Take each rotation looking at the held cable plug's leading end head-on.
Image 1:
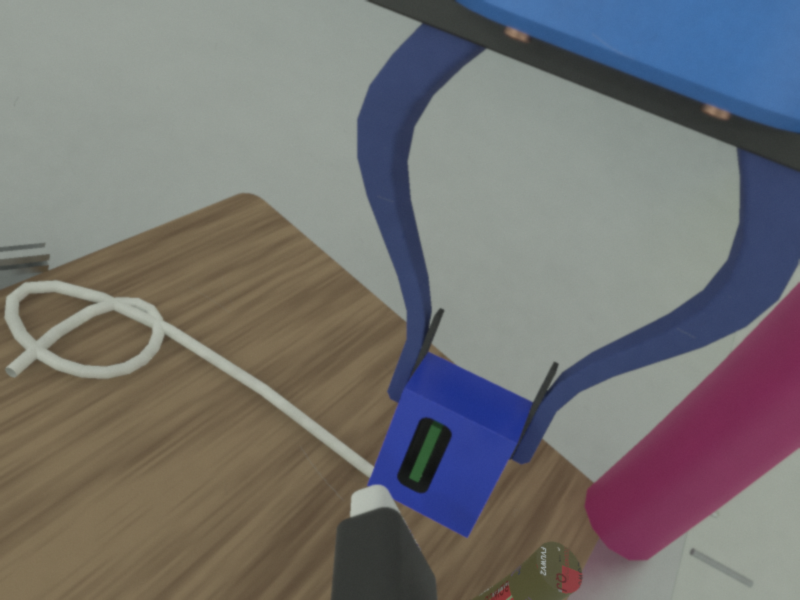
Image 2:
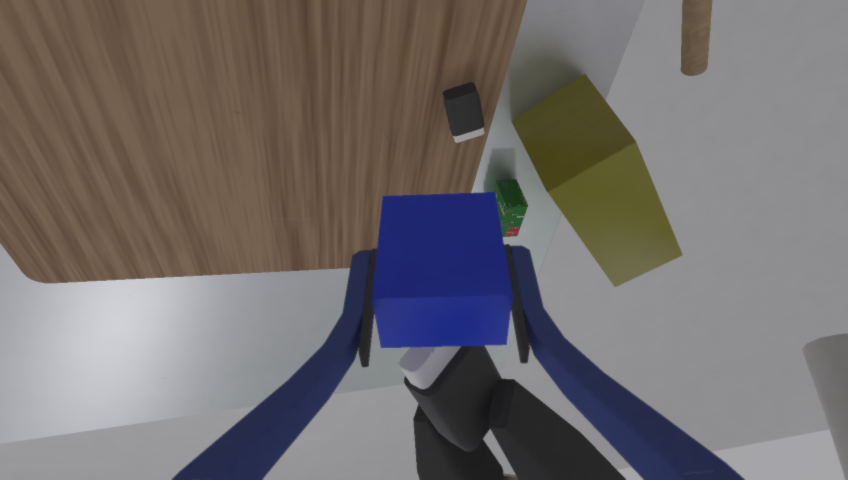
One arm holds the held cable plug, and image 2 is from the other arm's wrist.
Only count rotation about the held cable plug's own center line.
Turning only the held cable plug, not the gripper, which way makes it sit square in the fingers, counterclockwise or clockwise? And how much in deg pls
23° counterclockwise
